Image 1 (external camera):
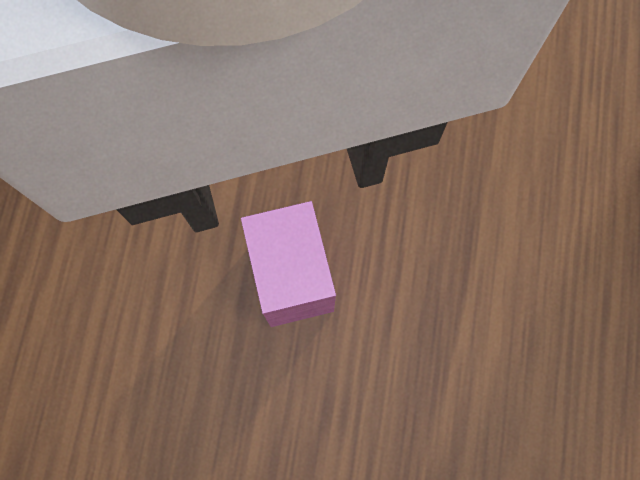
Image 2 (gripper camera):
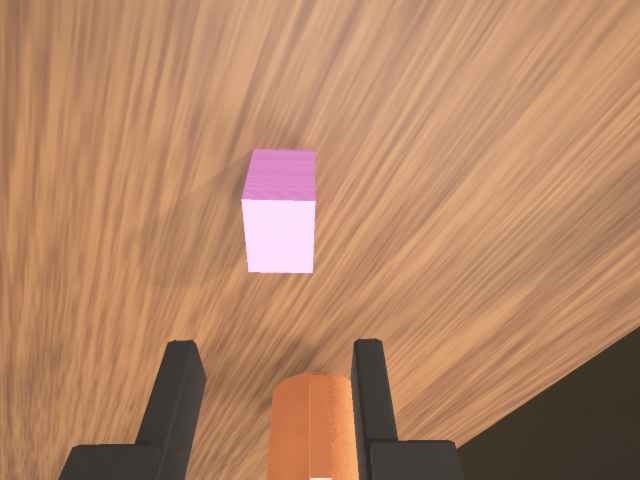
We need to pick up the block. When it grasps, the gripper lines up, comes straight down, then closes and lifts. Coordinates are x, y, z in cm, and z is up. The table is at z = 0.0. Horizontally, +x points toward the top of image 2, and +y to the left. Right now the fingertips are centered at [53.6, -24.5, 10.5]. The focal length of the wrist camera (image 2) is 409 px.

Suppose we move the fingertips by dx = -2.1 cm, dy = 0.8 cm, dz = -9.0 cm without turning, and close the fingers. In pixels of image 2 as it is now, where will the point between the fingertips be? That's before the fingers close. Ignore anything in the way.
[275, 224]

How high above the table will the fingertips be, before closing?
1.5 cm

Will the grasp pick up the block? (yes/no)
yes

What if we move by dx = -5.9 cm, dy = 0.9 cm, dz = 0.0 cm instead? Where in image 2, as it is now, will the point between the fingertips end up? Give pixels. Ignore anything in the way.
[264, 450]

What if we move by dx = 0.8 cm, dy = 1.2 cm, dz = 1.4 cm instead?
[220, 389]
